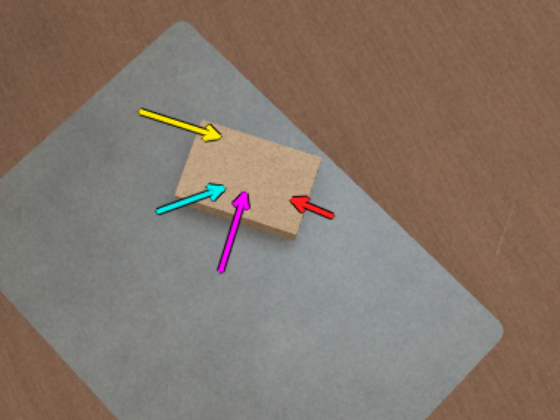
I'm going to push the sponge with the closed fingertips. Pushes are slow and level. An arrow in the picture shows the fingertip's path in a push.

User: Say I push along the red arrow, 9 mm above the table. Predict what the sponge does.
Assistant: It slides along with almost no turn.
